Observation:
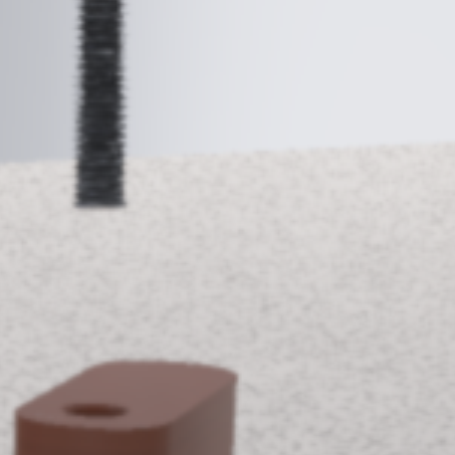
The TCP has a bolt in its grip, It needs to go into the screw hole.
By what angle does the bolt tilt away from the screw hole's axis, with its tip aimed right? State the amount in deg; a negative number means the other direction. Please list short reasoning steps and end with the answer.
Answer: Tip at [99, 207]
20 mm back along its center line: [100, 62]
If it were straight, that would be at [105, 62]
The difference has a component of 4.1 px left
At about 7.26 px/mm, that's 4.1 / 7.26 = 0.6 mm
Its top leans asin(0.6 / 20) = 2° that way, so its tip points right
=> +2
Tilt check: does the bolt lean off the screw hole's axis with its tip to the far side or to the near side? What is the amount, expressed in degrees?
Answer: near side, 1°
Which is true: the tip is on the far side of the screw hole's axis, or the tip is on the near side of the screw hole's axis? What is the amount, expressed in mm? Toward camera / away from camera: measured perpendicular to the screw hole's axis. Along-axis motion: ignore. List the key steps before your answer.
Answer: Tip at [99, 207], screw hole at [94, 410]
Gap along the axis ≈ 27.1 mm
Pushed straight in, it lands at [93, 397]
Its miss has a component of 12.7 px to the far side
Scale that way ≈ 1.38 px/mm
Offset = 12.7 / 1.38 = 9.2 mm
=> far side, 9.2 mm
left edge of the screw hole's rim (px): [65, 409]
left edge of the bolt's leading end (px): [72, 207]
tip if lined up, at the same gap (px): [101, 215]
